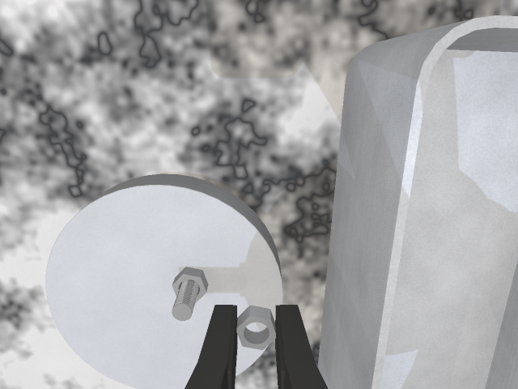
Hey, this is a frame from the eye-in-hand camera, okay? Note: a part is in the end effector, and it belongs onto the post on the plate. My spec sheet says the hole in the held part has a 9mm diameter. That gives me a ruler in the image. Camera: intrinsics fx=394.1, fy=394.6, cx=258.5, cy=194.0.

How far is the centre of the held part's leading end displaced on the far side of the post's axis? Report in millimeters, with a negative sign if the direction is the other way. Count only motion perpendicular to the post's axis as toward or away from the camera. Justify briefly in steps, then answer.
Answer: Leading end at [256, 321], post at [181, 312]
Gap along the axis ≈ 6.2 mm
Pushed straight on, it lands at [256, 311]
Its miss has a component of 11.2 px towards the camera
Scale that way ≈ 2.28 px/mm
Offset = 11.2 / 2.28 = 4.9 mm
So: -4.9
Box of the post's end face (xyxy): [171, 303, 192, 321]
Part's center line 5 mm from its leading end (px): [256, 330]
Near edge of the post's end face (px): [183, 303]
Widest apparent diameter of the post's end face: 20 px
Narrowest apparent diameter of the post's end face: 17 px
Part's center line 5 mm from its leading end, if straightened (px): [256, 330]
